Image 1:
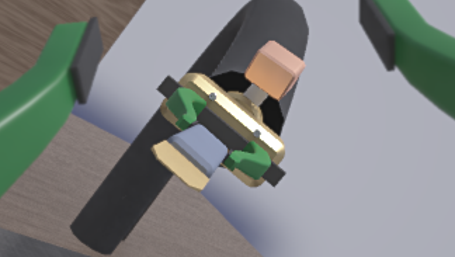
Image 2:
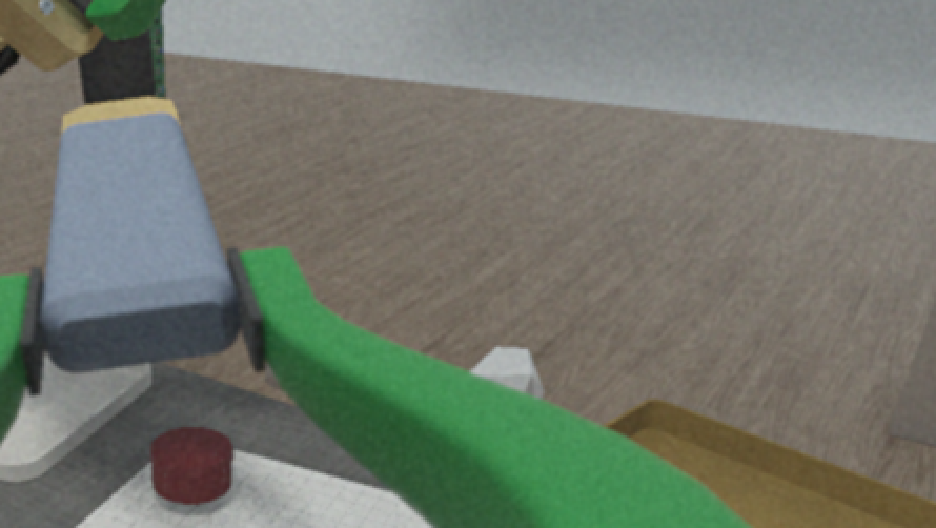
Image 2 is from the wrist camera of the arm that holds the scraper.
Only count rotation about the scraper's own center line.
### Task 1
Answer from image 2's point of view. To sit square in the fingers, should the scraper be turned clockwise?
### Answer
yes
